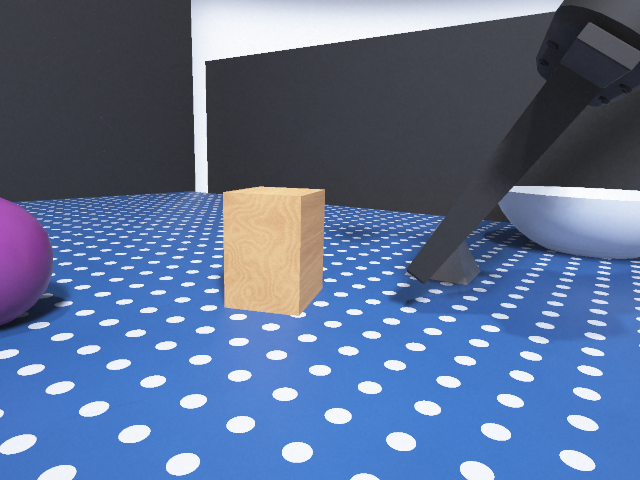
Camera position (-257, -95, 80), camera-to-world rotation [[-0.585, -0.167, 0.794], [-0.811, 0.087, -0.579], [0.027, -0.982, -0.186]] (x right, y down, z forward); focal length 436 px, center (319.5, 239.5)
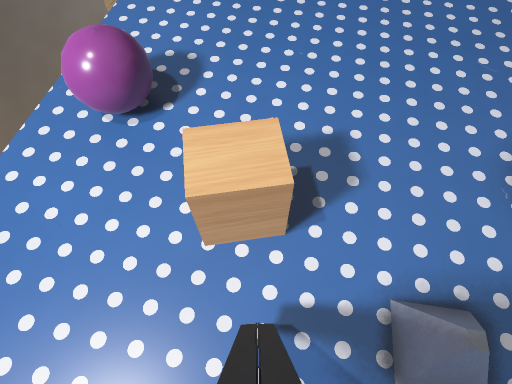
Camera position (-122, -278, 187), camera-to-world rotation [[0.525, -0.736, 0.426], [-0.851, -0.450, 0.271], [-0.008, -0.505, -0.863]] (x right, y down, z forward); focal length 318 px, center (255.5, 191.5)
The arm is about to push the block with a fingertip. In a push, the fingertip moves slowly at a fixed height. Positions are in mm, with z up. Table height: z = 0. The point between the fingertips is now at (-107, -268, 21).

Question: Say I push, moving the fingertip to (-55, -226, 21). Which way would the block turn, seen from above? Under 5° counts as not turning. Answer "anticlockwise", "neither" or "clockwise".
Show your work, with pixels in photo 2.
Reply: The push goes from (257, 334) to (243, 211).
In photo 2, it goes mostly up.
The center of mass is at (238, 186). Projected to the push's height, it's at (239, 195).
The push's line passes through the center of mass.
Pushing up, through the center of mass, slides it with almost no turn.
Answer: neither

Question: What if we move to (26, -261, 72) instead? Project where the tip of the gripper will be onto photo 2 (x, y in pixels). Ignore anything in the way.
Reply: (377, 80)
